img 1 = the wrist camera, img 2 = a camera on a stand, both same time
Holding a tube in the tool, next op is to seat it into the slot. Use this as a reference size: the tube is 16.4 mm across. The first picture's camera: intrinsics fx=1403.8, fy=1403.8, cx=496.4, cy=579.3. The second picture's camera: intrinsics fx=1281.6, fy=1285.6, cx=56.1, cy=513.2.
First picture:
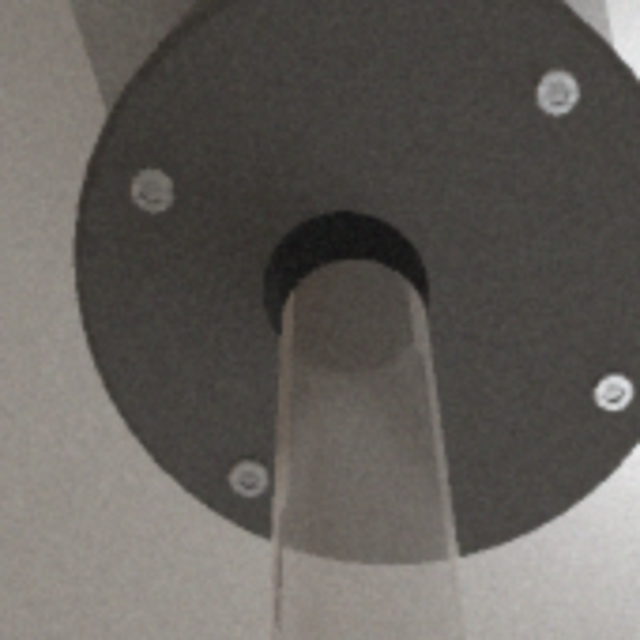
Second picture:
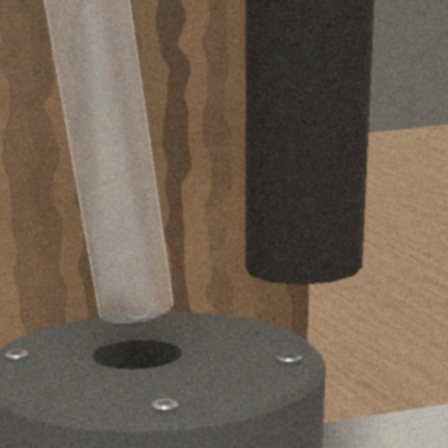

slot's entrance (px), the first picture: (346, 294)
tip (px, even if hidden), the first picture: (354, 323)
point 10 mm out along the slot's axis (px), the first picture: (346, 321)
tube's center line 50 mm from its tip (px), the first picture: (366, 587)
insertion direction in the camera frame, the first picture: [-0.09, -0.48, 0.87]
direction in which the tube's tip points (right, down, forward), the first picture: [-0.10, -0.60, 0.79]
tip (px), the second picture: (136, 312)
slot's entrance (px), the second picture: (136, 354)
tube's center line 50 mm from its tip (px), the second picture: (99, 79)
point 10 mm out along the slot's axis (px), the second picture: (135, 310)
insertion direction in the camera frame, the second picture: [0.06, 0.90, 0.43]
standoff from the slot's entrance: 9.9 mm
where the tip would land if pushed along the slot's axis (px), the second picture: (138, 355)
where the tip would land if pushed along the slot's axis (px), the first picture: (355, 296)

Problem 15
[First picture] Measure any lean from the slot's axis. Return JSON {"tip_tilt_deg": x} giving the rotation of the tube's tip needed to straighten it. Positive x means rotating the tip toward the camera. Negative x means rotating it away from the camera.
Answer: {"tip_tilt_deg": -8}

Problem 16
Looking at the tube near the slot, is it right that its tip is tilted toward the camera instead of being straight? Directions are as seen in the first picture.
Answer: Yes

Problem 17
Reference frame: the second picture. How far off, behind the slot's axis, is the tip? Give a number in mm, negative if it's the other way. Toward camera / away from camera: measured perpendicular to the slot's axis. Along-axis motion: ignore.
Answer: -1.0

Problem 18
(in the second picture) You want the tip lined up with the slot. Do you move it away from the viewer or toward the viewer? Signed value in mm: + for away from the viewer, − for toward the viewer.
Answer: +1.0

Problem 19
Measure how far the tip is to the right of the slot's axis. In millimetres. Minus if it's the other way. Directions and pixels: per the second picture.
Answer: +0.2

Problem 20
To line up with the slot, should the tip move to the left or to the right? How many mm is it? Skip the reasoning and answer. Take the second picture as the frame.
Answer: left, 0.2 mm
